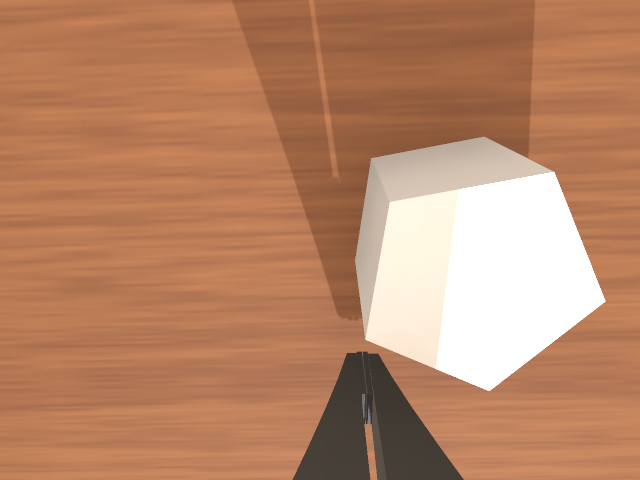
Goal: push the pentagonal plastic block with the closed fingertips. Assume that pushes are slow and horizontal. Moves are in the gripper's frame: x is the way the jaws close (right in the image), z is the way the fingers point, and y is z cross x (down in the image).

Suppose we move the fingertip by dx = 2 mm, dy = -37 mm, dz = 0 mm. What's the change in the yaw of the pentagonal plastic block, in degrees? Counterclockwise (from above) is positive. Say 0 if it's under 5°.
-18
